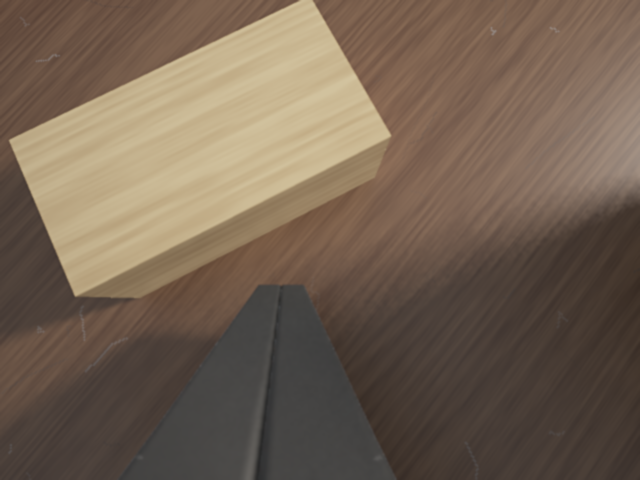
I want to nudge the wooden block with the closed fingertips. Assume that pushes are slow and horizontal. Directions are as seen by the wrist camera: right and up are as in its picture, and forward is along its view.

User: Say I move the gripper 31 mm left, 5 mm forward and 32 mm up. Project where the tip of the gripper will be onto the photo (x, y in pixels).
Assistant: (160, 170)

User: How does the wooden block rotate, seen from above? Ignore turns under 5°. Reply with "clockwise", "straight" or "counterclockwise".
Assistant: clockwise
